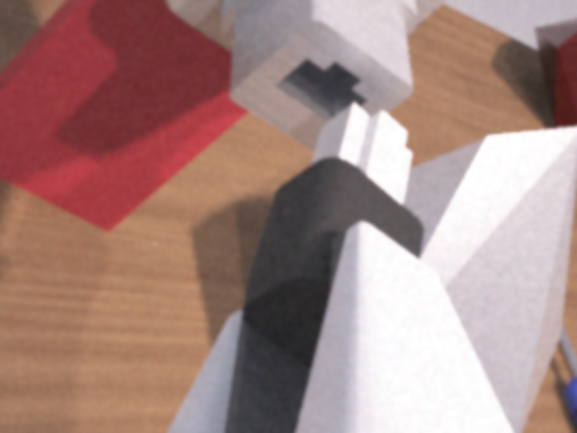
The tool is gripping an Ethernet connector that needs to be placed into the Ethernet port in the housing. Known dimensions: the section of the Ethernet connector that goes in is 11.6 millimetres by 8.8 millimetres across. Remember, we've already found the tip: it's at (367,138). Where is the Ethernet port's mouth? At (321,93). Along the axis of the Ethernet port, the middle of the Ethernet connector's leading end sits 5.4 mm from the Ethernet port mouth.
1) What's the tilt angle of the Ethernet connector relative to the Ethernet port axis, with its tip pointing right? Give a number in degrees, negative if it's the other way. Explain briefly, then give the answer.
Tip at (367,138)
30 mm back along its center line: (329,297)
If it were straight, that would be at (380,309)
The difference has a component of 50.2 px left
At about 8.21 px/mm, that's 50.2 / 8.21 = 6.1 mm
Its rear end leans asin(6.1 / 30) = 12° that way, so its tip points right
So: 12
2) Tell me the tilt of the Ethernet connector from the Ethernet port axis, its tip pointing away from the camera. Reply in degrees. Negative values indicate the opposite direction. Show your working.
If it were straight, the Ethernet connector would be seen about 44° from end-on
It's seen about 41° from end-on
Its rear end leans 44 - 41 = 3° toward the camera, so its tip points away from the camera
So: 3
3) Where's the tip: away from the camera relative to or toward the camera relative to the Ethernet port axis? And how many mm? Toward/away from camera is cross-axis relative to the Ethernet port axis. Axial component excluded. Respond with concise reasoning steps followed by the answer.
Tip at (367,138), Ethernet port at (321,93)
Gap along the axis ≈ 5.4 mm
Pushed straight in, it lands at (365,113)
Its miss has a component of 22.2 px away from the camera
Scale that way ≈ 5.14 px/mm
Offset = 22.2 / 5.14 = 4.3 mm
So: away, 4.3 mm
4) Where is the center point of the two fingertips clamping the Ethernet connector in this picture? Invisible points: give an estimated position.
(330,293)
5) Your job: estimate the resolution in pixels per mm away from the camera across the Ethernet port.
5.3
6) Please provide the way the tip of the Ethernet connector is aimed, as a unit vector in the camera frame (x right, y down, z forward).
[0.18, -0.68, 0.71]
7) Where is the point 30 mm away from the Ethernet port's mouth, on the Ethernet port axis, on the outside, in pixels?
(327,255)
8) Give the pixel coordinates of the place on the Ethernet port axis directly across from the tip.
(322,119)
